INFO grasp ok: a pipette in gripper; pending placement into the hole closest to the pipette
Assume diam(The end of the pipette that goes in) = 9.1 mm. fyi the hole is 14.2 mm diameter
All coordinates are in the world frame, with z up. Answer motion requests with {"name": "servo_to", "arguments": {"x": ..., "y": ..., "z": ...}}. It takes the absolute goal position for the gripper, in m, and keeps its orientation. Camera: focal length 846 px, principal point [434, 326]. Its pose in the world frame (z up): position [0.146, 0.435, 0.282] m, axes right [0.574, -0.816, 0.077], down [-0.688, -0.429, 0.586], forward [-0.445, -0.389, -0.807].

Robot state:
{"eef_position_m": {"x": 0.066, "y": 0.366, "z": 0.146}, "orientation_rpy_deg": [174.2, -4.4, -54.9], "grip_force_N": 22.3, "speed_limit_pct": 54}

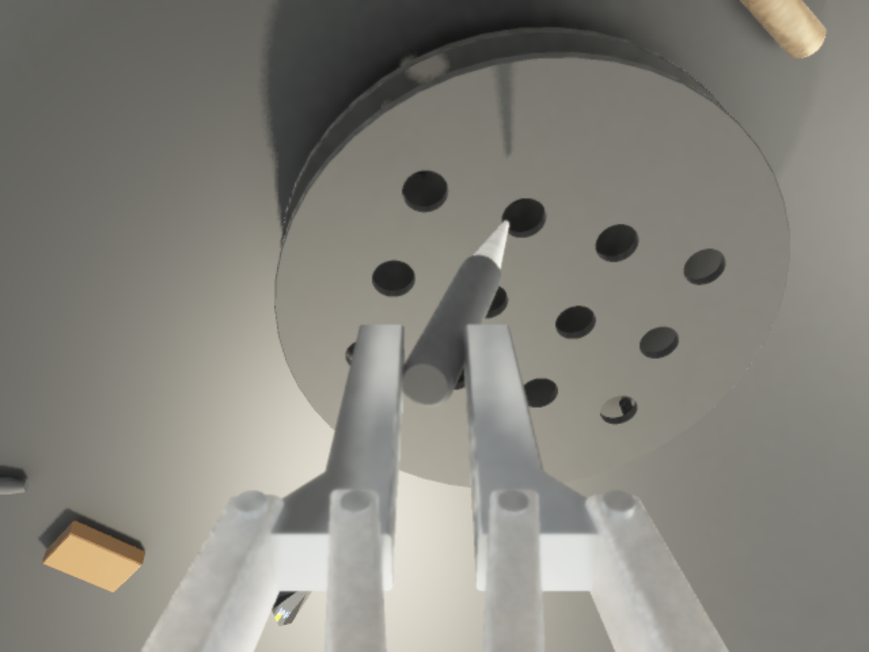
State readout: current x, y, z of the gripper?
{"x": 0.066, "y": 0.366, "z": 0.146}
